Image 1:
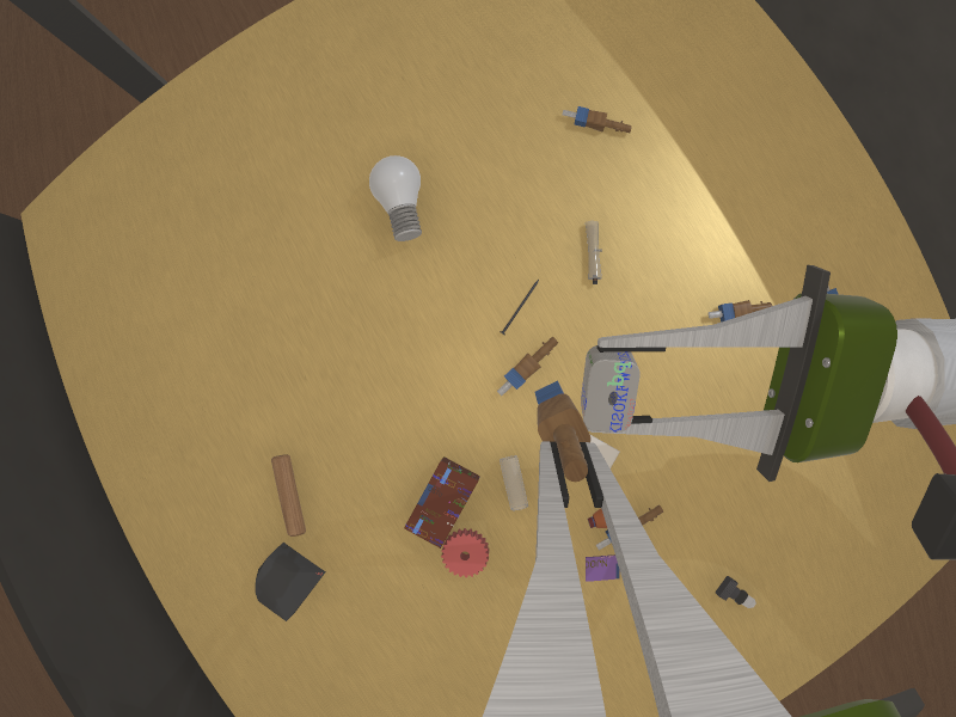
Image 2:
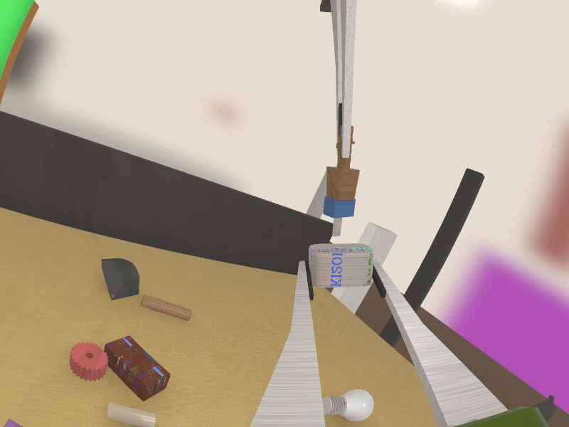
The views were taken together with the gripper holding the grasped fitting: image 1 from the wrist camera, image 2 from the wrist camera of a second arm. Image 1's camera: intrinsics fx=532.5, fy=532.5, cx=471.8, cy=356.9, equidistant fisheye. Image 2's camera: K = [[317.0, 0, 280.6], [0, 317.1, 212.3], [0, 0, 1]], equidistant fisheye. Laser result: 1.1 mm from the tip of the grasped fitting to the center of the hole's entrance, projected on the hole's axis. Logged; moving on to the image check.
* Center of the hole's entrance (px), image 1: (612, 399)
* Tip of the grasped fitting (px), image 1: (550, 390)
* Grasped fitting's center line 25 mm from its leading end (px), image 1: (558, 414)
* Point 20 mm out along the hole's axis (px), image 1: (619, 420)
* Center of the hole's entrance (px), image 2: (340, 248)
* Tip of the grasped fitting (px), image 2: (336, 235)
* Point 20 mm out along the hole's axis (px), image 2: (341, 212)
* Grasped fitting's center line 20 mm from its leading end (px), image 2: (339, 204)
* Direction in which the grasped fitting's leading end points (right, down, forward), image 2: [-0.07, 0.97, 0.23]
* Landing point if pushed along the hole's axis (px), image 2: (336, 237)
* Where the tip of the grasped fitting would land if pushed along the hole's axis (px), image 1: (550, 389)
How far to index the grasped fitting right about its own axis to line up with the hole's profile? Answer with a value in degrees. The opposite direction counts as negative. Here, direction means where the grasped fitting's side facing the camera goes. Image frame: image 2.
-30
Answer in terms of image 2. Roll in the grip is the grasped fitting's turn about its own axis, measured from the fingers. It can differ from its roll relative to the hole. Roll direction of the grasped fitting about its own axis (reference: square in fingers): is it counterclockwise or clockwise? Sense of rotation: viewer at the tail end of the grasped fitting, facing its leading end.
Counterclockwise
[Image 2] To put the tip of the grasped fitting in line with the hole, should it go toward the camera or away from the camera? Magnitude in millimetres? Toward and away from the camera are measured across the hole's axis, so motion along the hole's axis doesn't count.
Toward, 27.4 mm
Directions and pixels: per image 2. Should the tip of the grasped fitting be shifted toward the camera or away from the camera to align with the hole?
Toward
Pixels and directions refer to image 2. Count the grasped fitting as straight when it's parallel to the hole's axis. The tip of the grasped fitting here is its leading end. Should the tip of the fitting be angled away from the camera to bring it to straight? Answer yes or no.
no
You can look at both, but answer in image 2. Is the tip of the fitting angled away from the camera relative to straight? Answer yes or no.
yes
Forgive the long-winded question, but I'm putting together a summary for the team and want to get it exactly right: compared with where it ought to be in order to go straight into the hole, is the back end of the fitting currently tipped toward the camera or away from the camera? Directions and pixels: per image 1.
Toward
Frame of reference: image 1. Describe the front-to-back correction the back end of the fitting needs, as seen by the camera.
Leaning away from the camera
